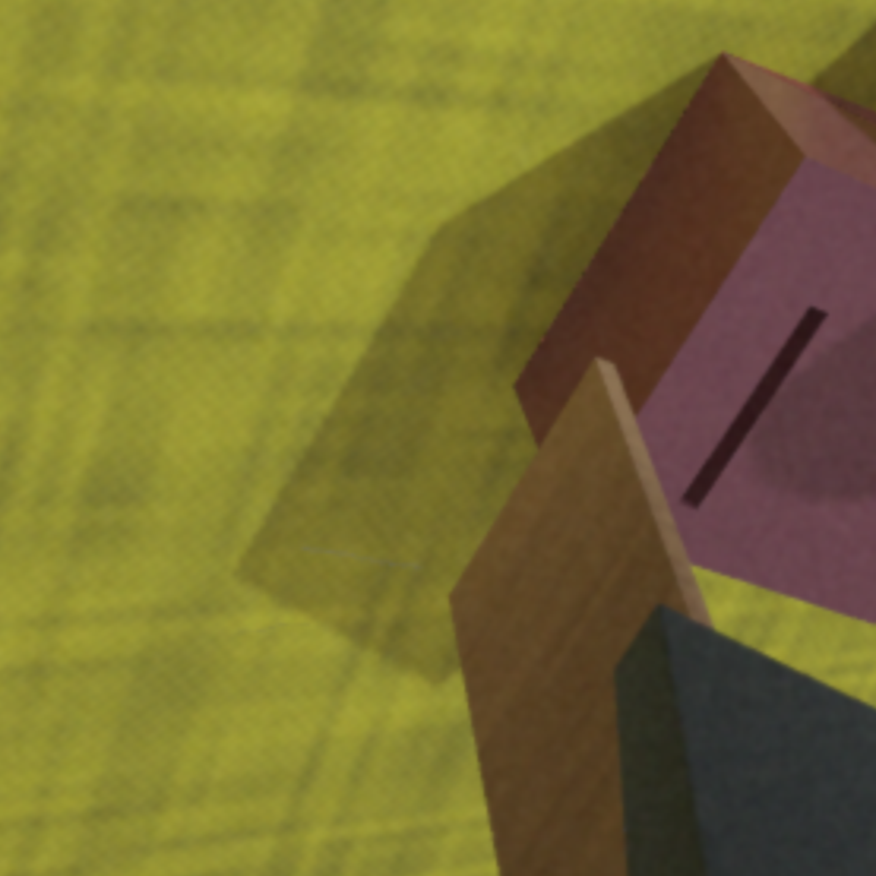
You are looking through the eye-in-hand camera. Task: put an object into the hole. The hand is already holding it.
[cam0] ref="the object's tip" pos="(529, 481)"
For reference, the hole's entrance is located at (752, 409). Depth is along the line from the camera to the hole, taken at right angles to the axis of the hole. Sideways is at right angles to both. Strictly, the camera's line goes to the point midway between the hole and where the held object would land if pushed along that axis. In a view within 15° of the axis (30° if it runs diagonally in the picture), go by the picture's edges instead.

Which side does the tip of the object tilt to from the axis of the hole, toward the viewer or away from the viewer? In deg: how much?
Away, 4 deg
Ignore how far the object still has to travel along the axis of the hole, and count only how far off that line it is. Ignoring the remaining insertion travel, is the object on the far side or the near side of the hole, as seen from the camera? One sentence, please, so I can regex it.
It is on the near side.
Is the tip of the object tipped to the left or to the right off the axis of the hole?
Right
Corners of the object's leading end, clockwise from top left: (595, 355), (613, 363), (466, 601), (447, 595)
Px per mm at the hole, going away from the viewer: 6.5
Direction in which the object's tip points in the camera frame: [-0.16, -0.38, 0.91]
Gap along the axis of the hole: 31.2 mm
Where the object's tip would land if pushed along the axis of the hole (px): (464, 308)
